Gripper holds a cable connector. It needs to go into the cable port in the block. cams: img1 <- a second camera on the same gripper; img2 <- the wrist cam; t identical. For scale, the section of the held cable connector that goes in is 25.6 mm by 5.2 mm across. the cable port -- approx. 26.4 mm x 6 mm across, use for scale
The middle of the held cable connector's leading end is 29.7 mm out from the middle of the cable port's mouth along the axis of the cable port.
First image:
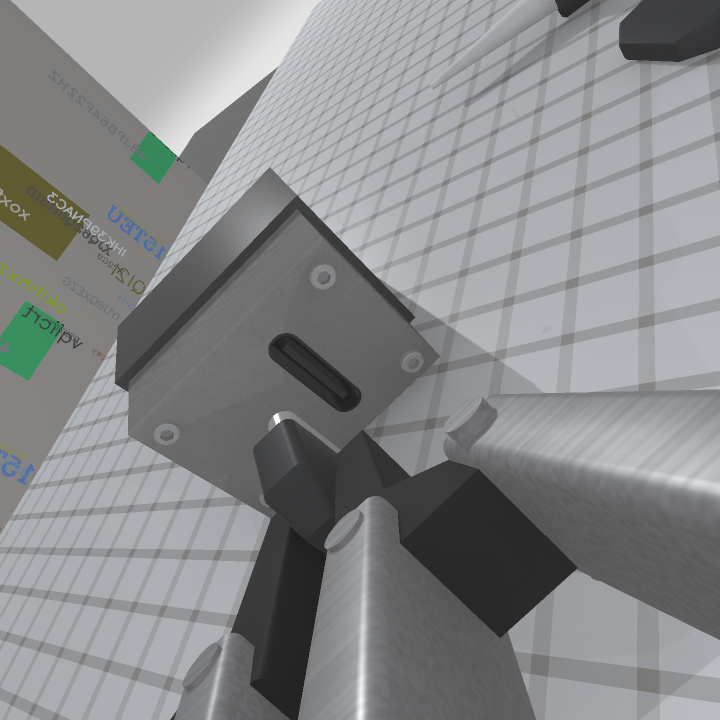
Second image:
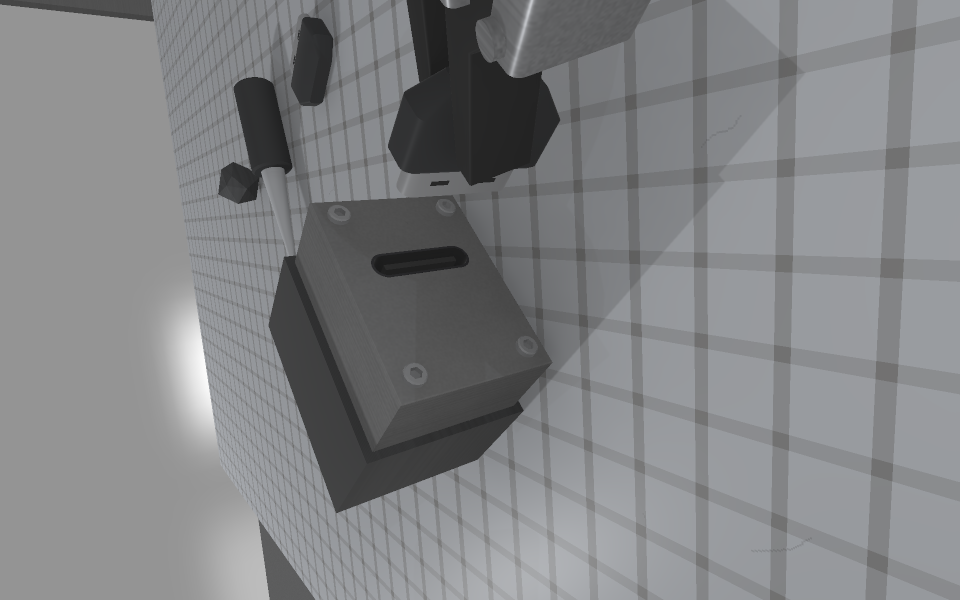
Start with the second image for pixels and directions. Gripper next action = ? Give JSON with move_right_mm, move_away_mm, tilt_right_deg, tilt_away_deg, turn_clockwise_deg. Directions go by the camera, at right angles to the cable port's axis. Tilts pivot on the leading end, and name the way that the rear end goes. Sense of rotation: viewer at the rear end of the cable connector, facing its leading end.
{"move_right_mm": 1.2, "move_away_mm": 6.6, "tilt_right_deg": 2, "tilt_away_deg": 1, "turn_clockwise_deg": -1}
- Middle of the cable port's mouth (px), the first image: (317, 374)
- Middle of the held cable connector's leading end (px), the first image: (323, 454)
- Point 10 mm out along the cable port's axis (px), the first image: (329, 397)
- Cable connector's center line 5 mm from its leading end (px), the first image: (330, 470)
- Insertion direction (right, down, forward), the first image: [-0.31, -0.46, 0.83]
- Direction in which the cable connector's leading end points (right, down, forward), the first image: [-0.29, -0.44, 0.85]
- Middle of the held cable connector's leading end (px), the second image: (452, 186)
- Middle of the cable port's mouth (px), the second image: (422, 260)
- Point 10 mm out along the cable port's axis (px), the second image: (435, 233)
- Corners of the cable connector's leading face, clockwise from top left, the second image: (393, 180), (496, 174), (506, 191), (403, 199)
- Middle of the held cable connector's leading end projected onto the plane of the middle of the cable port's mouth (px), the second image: (409, 275)
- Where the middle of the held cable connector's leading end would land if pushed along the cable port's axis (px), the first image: (287, 373)
